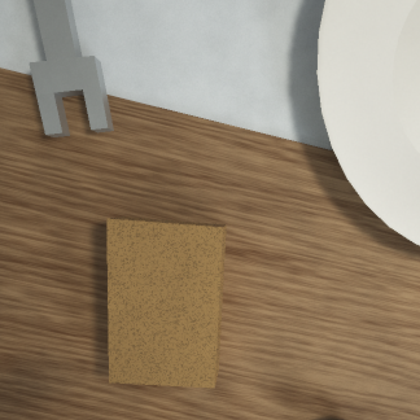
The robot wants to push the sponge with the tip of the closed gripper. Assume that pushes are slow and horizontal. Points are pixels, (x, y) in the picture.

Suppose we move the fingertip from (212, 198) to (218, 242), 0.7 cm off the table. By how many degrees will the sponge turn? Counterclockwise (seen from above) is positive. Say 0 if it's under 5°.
-8
